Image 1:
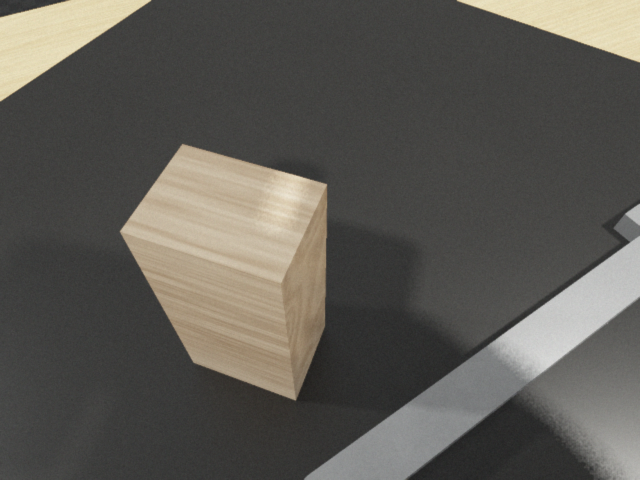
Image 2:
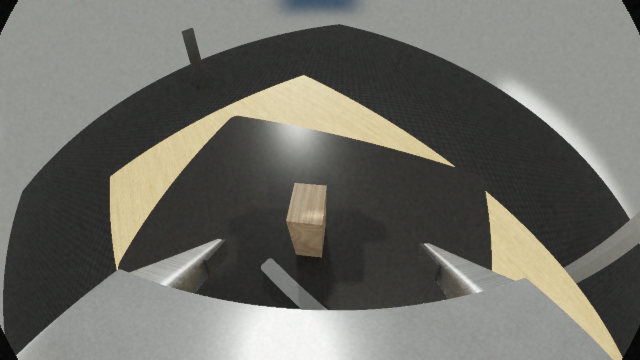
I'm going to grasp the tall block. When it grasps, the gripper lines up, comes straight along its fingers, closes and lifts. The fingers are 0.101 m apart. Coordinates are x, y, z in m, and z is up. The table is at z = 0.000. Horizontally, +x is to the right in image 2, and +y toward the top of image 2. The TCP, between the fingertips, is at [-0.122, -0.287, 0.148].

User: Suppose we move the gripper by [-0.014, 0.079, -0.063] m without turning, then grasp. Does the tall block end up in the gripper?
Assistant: Yes.
